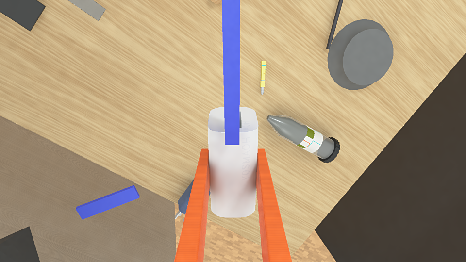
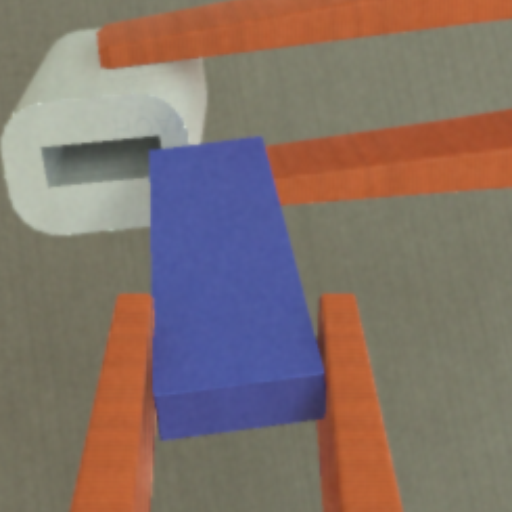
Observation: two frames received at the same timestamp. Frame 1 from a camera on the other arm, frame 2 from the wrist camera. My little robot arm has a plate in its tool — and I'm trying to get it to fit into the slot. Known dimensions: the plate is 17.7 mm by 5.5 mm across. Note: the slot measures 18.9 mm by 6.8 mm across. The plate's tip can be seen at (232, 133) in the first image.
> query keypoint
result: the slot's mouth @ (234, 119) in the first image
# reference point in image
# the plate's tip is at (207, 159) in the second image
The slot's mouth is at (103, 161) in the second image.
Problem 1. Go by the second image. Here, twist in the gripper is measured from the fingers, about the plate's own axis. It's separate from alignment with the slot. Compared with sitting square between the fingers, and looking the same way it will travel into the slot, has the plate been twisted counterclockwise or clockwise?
counterclockwise

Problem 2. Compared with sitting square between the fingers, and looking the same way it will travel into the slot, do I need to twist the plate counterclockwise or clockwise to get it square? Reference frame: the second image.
clockwise

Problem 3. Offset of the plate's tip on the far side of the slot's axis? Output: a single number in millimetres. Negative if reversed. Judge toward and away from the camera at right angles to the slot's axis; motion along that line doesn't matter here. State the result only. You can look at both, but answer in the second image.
-4.8

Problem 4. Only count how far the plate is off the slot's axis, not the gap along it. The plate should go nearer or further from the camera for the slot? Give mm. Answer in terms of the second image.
Further, 4.8 mm.

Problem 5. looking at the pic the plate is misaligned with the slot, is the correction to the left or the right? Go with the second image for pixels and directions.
to the left

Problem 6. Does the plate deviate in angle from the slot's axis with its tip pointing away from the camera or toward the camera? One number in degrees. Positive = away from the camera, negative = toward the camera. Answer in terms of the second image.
+2

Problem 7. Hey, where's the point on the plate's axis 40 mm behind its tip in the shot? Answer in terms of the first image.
(231, 33)

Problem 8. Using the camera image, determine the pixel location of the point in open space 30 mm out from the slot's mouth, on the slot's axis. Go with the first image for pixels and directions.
(234, 53)

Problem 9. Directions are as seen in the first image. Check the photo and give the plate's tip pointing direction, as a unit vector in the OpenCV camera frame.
[0.01, 0.86, 0.51]

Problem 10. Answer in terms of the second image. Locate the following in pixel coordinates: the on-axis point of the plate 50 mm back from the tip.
(226, 293)

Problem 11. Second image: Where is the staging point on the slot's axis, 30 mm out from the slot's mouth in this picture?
(78, 234)

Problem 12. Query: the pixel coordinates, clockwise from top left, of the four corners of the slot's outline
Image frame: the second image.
(40, 147), (159, 135), (165, 175), (47, 187)

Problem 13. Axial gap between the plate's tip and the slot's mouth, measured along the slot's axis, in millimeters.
0.9 mm

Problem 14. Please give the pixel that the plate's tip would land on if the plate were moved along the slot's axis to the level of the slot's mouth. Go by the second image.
(208, 157)

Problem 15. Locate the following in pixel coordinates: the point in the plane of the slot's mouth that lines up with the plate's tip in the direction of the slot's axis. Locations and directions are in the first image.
(232, 135)
